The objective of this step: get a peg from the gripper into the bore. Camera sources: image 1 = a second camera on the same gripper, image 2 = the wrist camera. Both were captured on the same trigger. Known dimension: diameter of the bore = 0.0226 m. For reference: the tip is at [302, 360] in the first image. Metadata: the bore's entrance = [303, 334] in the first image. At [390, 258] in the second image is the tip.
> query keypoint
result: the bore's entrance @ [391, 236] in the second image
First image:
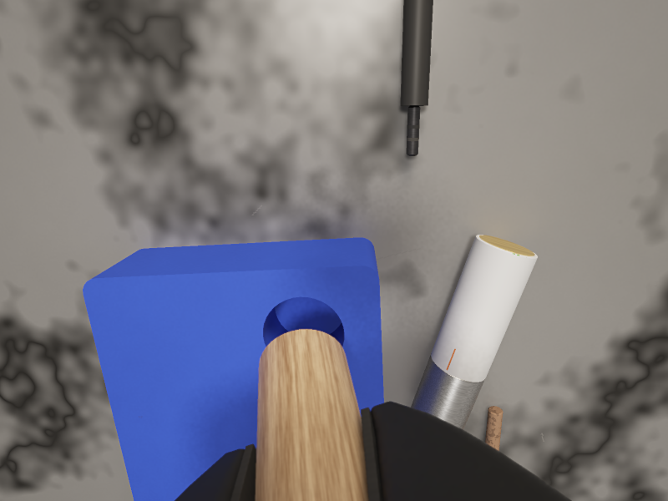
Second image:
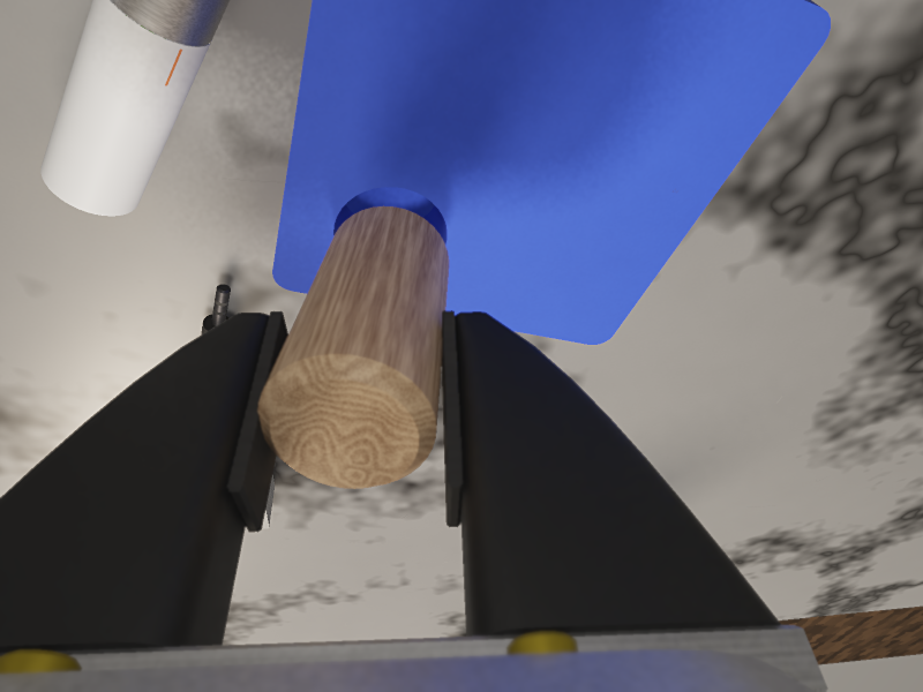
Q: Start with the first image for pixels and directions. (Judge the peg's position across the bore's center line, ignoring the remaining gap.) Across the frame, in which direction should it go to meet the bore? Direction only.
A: left

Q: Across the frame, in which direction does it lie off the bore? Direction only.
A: right

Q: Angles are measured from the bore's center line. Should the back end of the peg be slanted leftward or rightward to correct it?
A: It should be slanted leftward.

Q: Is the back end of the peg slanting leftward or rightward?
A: It slants rightward.

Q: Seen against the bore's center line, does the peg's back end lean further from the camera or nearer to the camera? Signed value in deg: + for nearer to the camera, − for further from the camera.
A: -7

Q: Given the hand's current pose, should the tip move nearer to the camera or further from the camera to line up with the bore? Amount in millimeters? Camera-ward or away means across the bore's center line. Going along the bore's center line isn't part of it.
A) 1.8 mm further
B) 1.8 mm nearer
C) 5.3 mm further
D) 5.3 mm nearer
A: B
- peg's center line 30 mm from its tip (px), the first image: [313, 461]
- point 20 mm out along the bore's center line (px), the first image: [293, 375]
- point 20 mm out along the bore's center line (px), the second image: [392, 304]
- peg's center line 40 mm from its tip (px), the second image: [355, 394]
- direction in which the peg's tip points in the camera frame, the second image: [0.02, -0.57, 0.82]
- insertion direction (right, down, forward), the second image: [-0.09, -0.73, 0.68]
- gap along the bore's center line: 9.7 mm
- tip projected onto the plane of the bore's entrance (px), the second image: [390, 227]
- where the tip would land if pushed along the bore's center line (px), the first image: [306, 341]

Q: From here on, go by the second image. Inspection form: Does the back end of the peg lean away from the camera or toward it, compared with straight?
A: The back end leans 12° toward the camera.

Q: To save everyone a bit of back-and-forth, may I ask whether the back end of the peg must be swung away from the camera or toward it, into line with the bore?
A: Away
